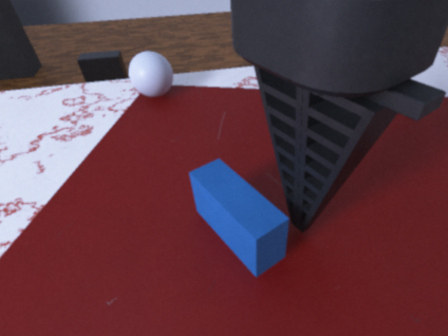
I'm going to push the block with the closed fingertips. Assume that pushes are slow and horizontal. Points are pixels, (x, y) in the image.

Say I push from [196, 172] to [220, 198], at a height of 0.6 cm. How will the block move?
It slides along with almost no turn.
